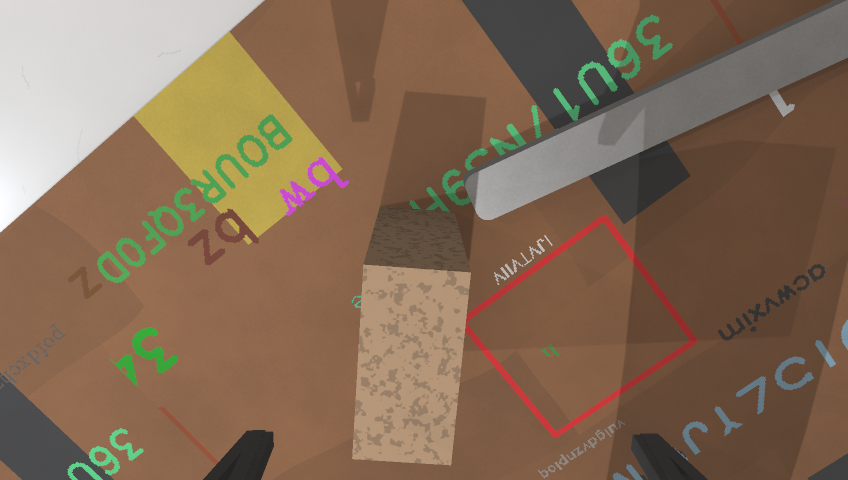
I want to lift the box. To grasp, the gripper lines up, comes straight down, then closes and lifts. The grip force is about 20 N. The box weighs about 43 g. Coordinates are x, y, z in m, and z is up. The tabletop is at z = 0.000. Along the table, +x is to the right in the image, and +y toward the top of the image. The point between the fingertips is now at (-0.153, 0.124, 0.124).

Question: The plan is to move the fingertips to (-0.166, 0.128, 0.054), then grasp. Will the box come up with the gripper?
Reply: Yes.

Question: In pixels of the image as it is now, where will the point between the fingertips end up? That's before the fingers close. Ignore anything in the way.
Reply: (402, 319)

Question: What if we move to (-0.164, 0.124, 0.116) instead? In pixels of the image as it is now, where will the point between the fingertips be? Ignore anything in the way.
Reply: (407, 422)

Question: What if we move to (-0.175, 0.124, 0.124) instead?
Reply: (361, 438)

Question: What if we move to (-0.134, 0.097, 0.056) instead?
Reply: (492, 401)

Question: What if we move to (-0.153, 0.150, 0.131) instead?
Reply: (456, 356)

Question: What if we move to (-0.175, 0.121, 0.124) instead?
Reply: (362, 452)
